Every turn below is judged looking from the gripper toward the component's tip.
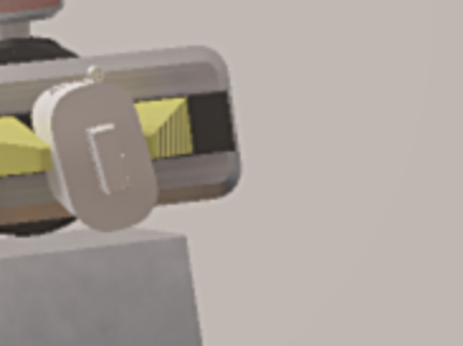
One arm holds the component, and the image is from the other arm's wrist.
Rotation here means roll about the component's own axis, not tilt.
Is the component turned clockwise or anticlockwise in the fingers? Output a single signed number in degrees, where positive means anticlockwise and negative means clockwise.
-9

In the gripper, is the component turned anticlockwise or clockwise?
Clockwise
